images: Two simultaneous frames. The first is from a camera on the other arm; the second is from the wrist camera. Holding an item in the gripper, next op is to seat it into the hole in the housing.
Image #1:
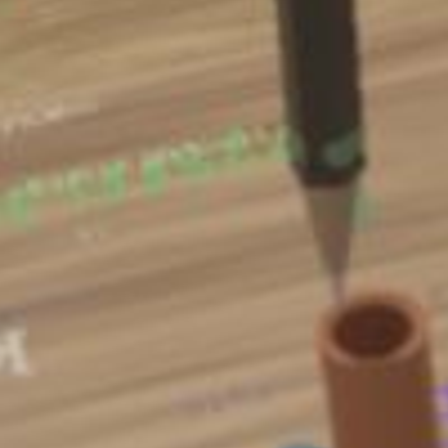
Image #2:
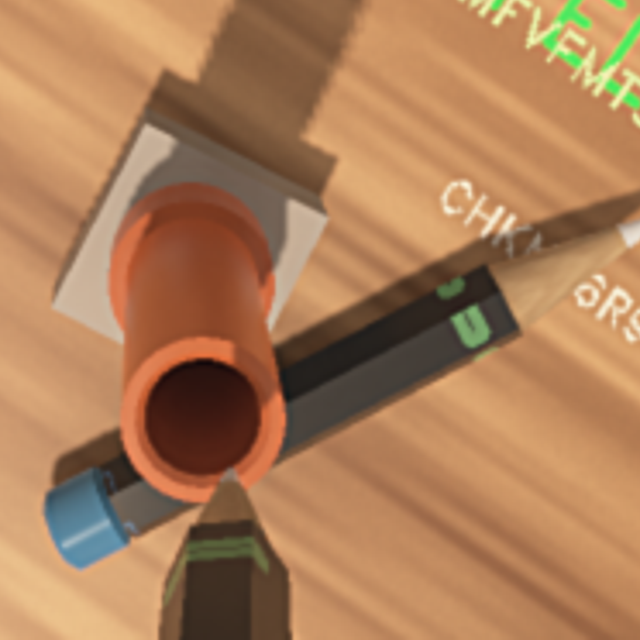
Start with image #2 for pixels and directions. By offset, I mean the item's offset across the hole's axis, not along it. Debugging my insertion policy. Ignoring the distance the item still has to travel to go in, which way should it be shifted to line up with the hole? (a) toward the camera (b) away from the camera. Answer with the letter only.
a

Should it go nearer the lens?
Yes

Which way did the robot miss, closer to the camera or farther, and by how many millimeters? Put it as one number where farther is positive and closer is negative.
+3.5 mm

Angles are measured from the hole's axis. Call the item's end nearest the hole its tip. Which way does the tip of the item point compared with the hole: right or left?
Right

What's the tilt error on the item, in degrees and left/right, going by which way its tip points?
3° right

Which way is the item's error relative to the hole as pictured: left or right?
Right
